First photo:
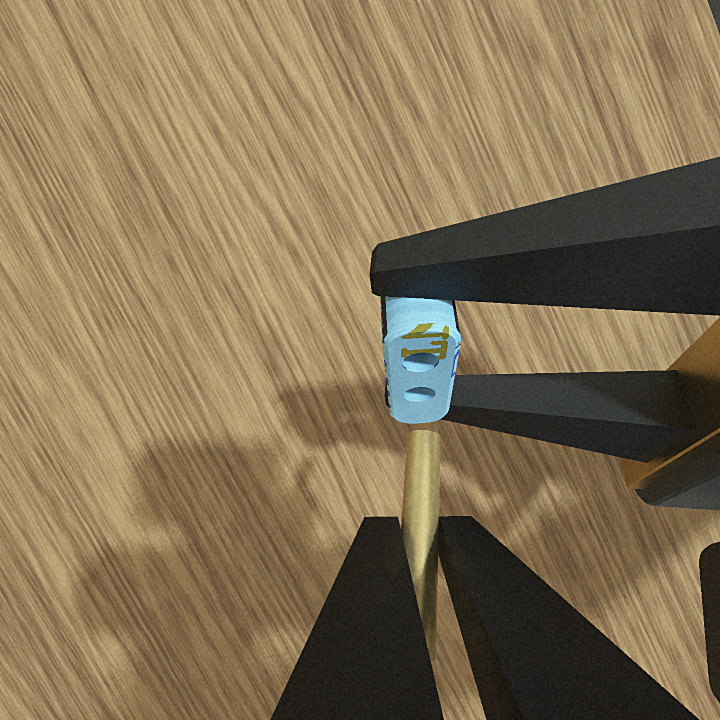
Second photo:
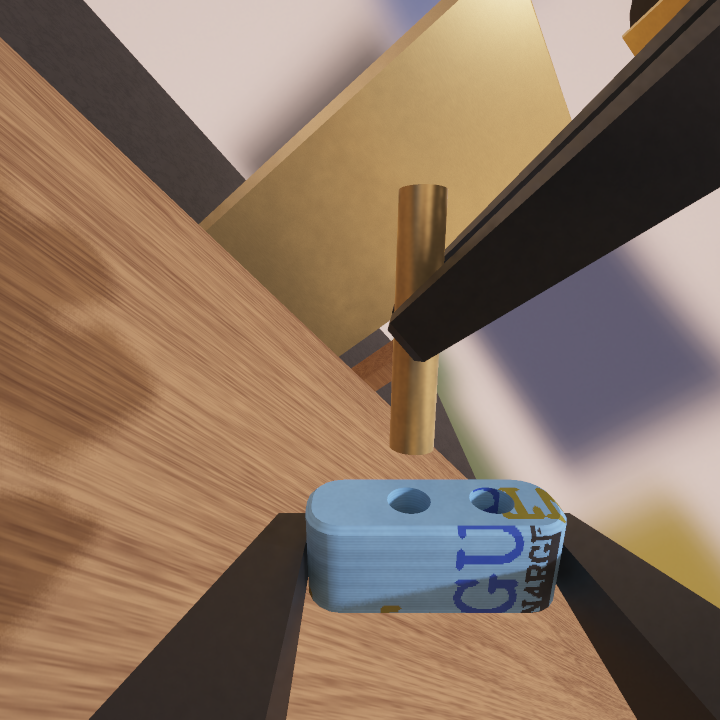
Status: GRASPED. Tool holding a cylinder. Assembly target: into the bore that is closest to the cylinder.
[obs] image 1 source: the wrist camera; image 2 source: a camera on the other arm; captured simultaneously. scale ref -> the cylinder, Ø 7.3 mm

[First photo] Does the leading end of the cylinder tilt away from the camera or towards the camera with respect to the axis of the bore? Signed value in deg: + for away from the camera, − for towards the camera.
2

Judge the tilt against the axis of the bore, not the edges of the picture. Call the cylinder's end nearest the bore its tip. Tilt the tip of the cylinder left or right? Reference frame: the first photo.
Left

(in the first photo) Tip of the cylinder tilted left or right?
Right

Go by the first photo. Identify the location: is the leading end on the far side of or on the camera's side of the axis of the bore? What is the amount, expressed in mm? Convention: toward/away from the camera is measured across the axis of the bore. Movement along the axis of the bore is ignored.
0 mm
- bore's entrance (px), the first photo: [419, 394]
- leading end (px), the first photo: [423, 436]
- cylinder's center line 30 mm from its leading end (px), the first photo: [417, 590]
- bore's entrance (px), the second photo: [408, 500]
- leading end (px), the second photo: [411, 446]
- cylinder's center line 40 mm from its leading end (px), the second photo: [423, 191]
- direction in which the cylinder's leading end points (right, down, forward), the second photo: [-0.02, 0.98, 0.18]
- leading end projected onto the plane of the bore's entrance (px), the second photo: [409, 500]
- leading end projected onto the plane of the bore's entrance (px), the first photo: [419, 394]

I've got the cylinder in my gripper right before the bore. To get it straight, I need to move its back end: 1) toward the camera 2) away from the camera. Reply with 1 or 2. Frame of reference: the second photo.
1

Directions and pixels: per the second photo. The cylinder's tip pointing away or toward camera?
toward
